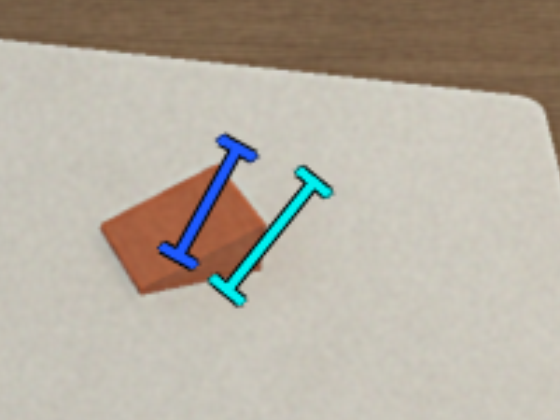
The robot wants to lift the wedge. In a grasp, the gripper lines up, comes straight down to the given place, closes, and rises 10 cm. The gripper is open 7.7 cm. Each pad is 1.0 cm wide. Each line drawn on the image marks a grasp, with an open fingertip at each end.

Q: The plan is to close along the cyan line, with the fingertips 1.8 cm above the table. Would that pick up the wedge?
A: No
